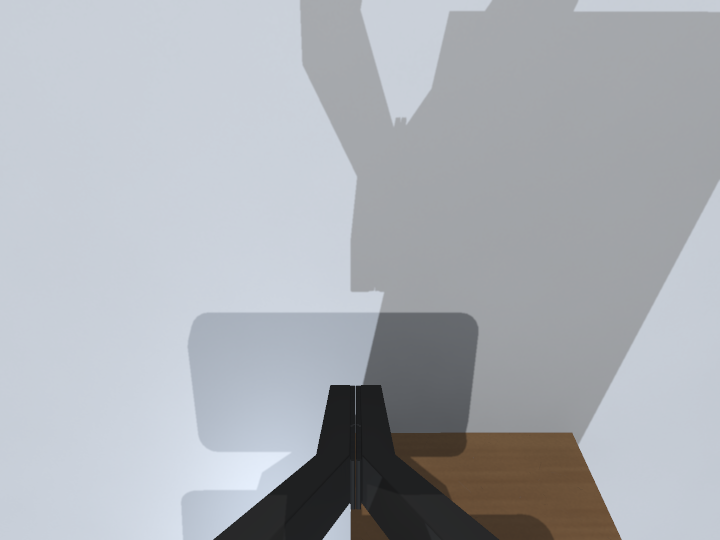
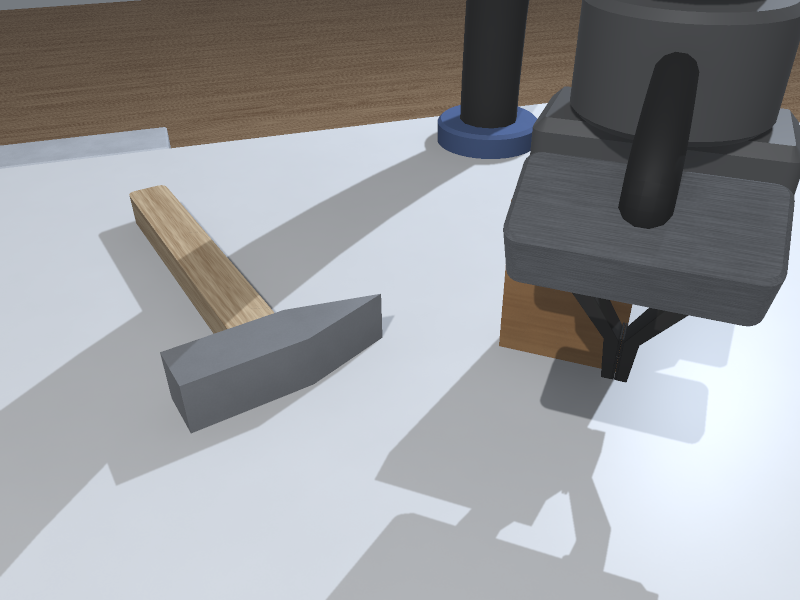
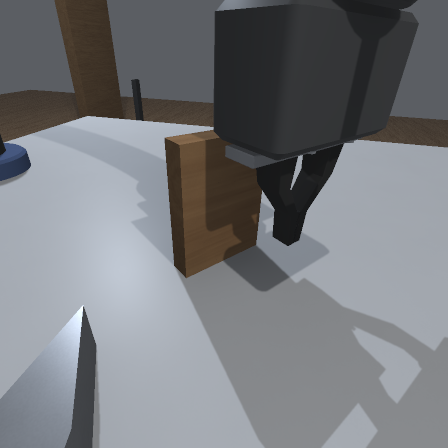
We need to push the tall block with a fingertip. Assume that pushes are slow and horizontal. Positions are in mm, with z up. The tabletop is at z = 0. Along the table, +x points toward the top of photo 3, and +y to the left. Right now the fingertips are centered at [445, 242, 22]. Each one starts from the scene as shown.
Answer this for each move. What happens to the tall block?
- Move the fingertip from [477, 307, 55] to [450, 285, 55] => It starts to tip over.
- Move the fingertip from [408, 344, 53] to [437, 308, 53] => It slides along with almost no turn.
